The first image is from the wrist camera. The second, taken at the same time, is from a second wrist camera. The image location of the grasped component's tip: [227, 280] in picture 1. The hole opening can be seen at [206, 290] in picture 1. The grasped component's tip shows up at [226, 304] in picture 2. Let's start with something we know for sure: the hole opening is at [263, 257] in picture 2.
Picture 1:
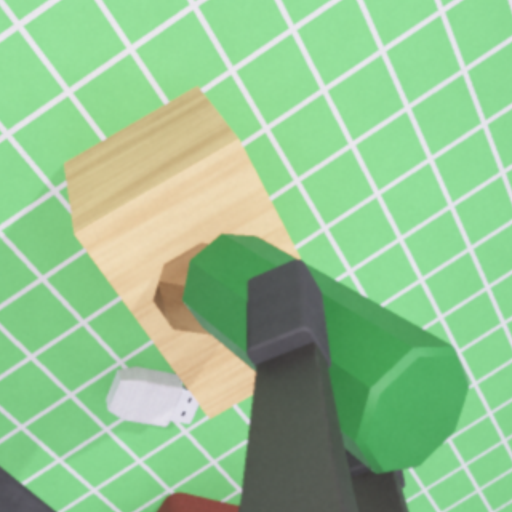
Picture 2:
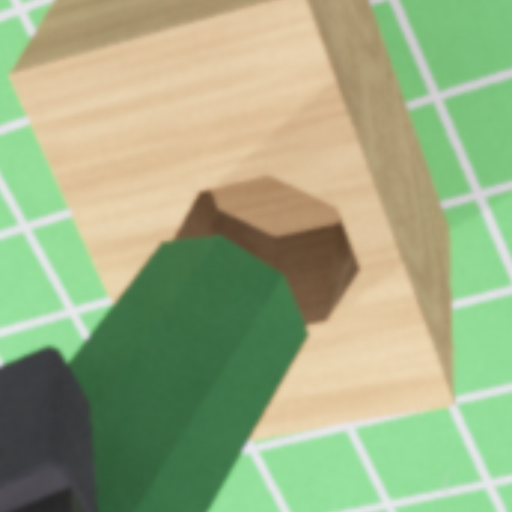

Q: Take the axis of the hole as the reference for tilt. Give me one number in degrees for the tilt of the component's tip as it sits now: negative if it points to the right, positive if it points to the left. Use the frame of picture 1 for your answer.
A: +17°
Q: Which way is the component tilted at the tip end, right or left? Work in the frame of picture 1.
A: Left
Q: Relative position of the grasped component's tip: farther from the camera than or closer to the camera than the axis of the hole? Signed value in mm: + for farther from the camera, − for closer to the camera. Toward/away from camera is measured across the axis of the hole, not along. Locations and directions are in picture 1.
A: -3.7
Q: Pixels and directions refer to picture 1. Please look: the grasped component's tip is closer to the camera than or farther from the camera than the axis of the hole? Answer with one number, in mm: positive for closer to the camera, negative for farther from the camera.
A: +3.7
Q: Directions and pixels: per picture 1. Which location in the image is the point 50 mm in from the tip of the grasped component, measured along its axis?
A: [348, 364]
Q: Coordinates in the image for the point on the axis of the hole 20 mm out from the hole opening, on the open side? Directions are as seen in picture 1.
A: [224, 331]
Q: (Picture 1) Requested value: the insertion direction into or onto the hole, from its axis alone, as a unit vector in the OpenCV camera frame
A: [-0.26, -0.50, 0.82]
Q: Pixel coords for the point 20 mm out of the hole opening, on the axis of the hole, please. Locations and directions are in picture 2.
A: [248, 341]
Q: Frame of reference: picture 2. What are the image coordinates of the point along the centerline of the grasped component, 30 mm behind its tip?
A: [133, 444]
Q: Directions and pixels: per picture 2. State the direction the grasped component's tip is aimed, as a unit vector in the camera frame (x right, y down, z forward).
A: [0.46, -0.44, 0.77]
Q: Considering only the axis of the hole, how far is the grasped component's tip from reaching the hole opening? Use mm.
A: 5.5 mm
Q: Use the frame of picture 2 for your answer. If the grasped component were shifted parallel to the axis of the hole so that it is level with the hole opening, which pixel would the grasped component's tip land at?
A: [230, 282]
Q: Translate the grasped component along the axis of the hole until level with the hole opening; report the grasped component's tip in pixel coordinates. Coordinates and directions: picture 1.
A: [222, 270]
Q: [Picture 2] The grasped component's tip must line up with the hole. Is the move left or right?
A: right
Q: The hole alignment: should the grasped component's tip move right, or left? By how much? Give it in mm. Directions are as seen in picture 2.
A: right, 4.0 mm
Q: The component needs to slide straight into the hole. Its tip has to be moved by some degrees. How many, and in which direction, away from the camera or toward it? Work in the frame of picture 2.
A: 7 degrees, away from the camera.
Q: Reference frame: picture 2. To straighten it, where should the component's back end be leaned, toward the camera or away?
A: It should be leaned toward the camera.
